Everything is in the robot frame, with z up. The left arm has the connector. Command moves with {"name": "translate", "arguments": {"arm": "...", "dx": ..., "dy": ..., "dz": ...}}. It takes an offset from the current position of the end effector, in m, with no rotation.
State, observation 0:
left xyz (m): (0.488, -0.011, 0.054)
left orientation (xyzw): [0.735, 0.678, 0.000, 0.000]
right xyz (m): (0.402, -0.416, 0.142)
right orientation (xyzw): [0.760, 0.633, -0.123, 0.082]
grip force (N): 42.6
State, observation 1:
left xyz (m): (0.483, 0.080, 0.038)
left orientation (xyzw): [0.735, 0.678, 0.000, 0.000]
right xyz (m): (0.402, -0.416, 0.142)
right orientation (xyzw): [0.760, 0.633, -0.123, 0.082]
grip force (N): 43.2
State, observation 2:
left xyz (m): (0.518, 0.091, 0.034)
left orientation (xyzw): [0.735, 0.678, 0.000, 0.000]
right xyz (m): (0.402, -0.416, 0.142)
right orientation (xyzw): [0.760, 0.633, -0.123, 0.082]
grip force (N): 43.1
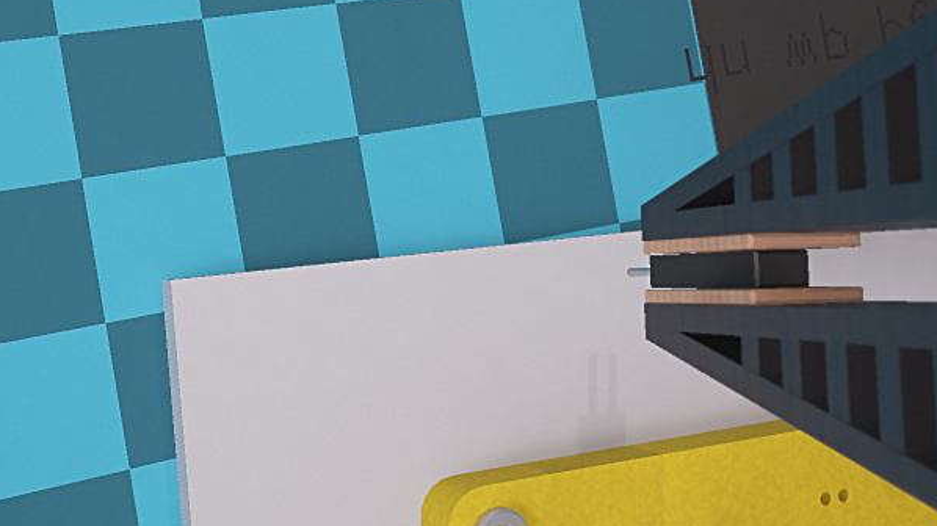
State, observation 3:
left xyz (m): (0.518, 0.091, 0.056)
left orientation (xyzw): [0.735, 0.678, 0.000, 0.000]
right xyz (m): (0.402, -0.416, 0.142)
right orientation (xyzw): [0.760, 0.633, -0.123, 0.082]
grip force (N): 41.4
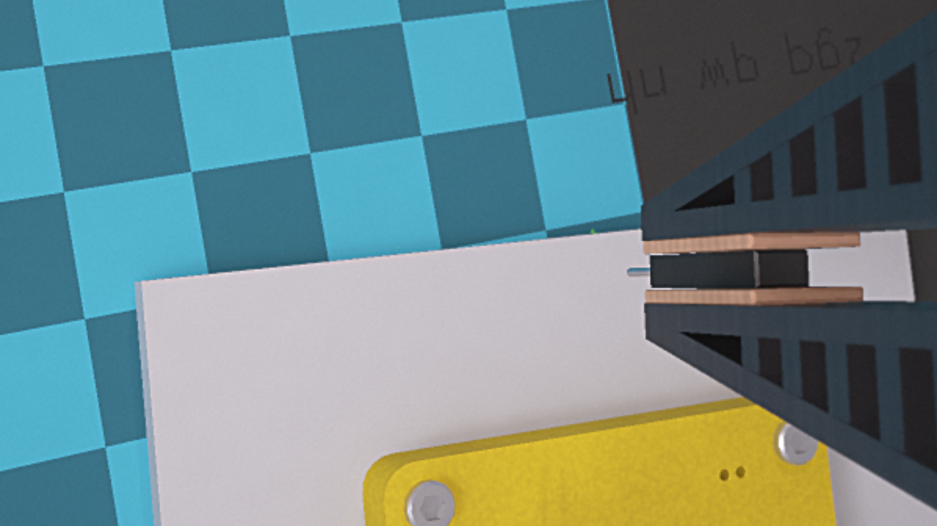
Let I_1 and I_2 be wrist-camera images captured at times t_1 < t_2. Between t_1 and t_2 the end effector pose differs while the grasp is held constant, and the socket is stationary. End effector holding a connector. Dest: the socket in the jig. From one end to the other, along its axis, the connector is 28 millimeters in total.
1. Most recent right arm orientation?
[0.760, 0.633, -0.123, 0.082]
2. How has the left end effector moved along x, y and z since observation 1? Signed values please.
(0.035, 0.011, 0.018)
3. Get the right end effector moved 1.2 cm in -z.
{"name": "translate", "arguments": {"arm": "right", "dx": 0.000, "dy": 0.000, "dz": -0.012}}
